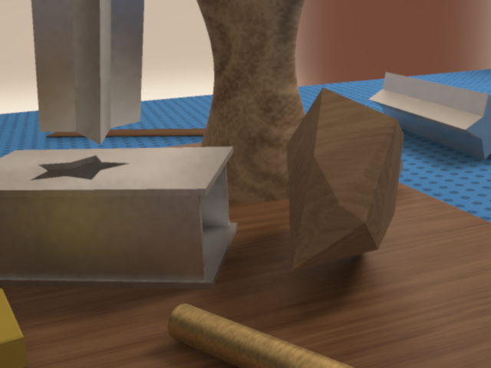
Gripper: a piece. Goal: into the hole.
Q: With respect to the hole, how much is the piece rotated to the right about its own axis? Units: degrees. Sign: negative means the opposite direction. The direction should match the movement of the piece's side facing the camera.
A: -3
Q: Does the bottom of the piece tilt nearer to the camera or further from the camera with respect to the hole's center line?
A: Further
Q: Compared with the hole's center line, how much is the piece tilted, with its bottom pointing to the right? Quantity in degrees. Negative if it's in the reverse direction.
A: -5
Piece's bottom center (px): (87, 118)
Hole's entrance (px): (77, 168)
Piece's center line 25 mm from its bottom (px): (86, 66)
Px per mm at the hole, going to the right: 2.3
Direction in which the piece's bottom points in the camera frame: [-0.12, 0.82, 0.56]
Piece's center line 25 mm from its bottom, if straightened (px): (81, 61)
